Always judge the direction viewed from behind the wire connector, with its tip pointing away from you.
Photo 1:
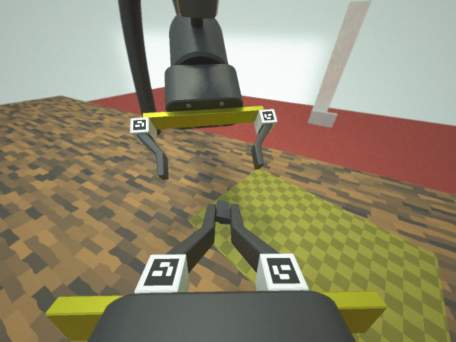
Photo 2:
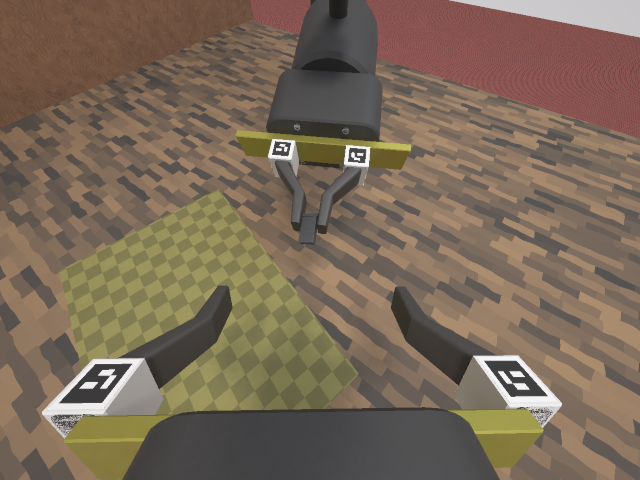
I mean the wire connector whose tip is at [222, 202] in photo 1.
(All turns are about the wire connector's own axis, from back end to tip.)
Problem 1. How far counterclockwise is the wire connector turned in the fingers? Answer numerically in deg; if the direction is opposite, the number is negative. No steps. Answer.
-16
